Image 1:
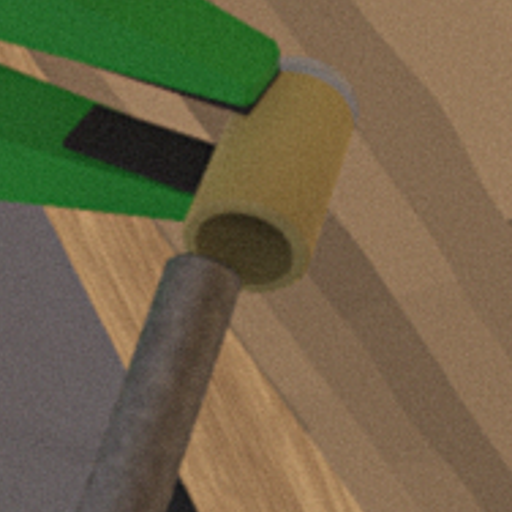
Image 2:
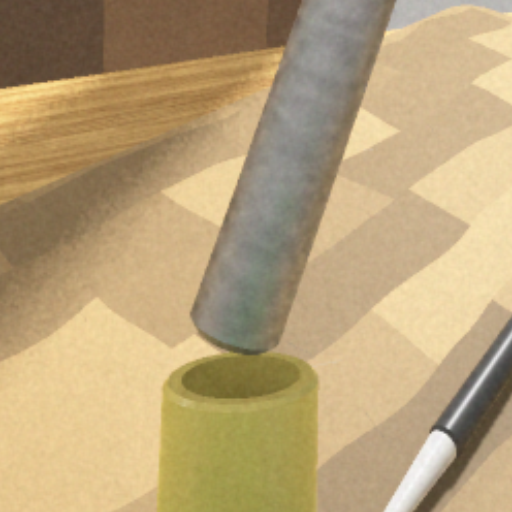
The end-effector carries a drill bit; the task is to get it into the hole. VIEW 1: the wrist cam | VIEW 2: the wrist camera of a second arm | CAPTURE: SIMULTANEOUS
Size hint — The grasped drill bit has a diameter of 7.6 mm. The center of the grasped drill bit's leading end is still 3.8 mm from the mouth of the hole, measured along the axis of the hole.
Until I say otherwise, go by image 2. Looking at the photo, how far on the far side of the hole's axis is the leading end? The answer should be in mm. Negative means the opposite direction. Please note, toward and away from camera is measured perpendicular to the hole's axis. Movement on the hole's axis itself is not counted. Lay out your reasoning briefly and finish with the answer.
Image 2: leading end at [232, 335], hole at [241, 375]
Image 1: leading end at [206, 267], hole at [243, 249]
Let g be the gap along the axis, d the offset away from image 2's camera, and s the offset to the right in image 2
s ≈ -0.9 mm
In image 2 it looks 2.8 mm out along the axis: 0.95 g + 0.32 d = 2.8
In image 1 it looks -2.7 mm across the axis (right is positive): 0.94 d + 0.34 s = -2.7
Solving: g = 3.8 mm, d = -2.5 mm
So: -2.5
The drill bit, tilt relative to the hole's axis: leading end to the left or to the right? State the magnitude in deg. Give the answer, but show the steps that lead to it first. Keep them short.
Leading end at [232, 335]
20 mm back along its center line: [316, 95]
If it were straight, that would be at [240, 81]
The difference has a component of 75.6 px to the right
At about 11.9 px/mm, that's 75.6 / 11.9 = 6.4 mm
Its tail end leans asin(6.4 / 20) = 19° that way, so its leading end points to the left
So: left, 19 deg
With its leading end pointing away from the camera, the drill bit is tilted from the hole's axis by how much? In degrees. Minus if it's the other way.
+5
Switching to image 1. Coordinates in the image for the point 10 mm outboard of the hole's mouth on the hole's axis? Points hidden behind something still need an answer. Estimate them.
[215, 323]
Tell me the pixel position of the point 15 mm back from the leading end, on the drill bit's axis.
[156, 409]
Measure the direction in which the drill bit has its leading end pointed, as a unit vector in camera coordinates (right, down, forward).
[0.36, -0.89, 0.28]
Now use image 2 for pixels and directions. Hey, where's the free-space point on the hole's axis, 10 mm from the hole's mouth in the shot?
[245, 247]
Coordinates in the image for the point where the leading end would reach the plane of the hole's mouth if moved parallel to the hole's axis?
[230, 387]
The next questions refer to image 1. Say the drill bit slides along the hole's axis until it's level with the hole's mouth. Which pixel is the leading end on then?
[217, 240]
